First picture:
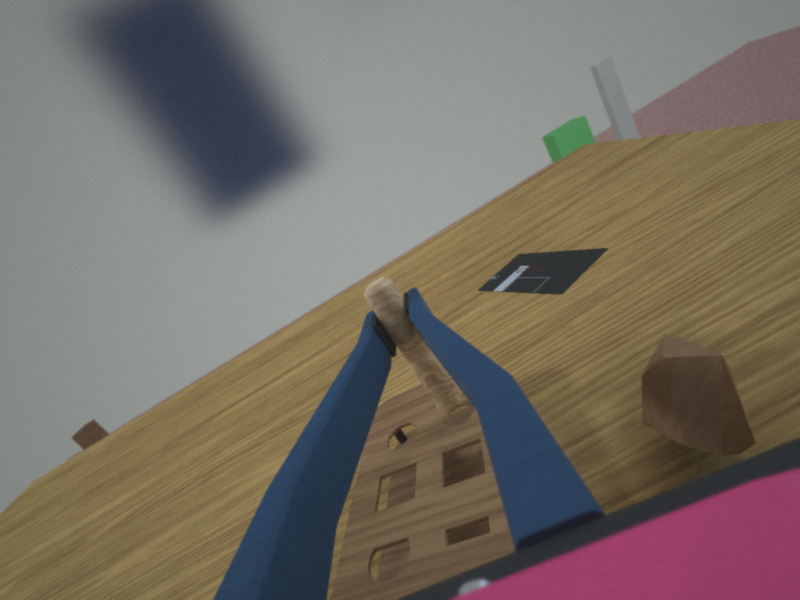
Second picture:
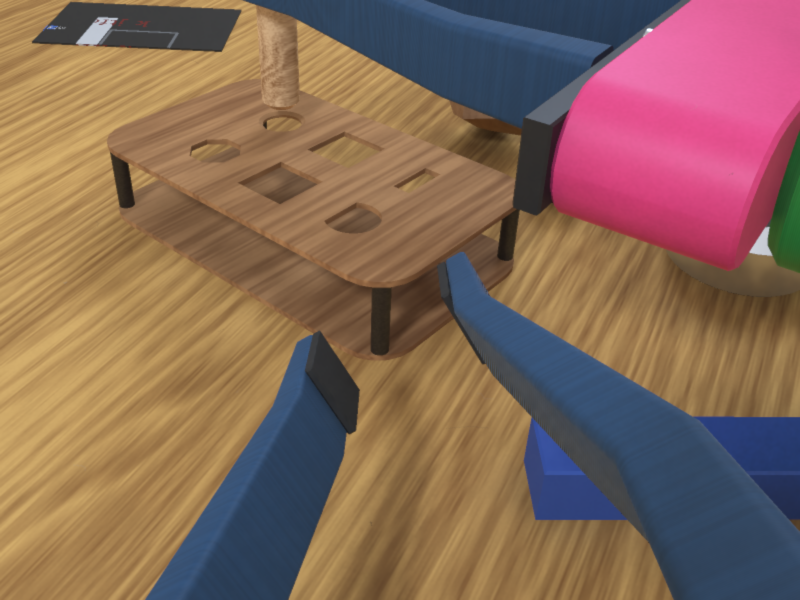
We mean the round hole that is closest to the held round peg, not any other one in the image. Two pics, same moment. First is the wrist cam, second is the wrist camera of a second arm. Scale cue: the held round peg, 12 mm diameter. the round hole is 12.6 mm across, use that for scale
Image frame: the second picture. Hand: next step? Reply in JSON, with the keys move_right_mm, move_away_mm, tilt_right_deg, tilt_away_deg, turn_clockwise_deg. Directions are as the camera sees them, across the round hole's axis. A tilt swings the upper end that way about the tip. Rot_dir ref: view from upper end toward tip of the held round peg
{"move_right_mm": 0.0, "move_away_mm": 0.3, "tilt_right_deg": 0, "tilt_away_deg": 0, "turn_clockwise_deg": 0}
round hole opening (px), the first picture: [458, 412]
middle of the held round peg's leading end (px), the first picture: [451, 403]
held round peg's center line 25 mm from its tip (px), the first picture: [422, 358]
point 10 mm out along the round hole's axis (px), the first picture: [447, 395]
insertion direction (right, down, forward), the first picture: [0.50, 0.81, 0.31]
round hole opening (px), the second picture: [282, 121]
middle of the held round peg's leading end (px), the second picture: [281, 104]
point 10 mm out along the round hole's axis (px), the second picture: [280, 92]
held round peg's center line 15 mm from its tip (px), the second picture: [279, 60]
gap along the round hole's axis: 0.0058 m
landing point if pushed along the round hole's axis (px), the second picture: [282, 121]
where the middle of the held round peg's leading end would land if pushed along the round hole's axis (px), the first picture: [457, 413]
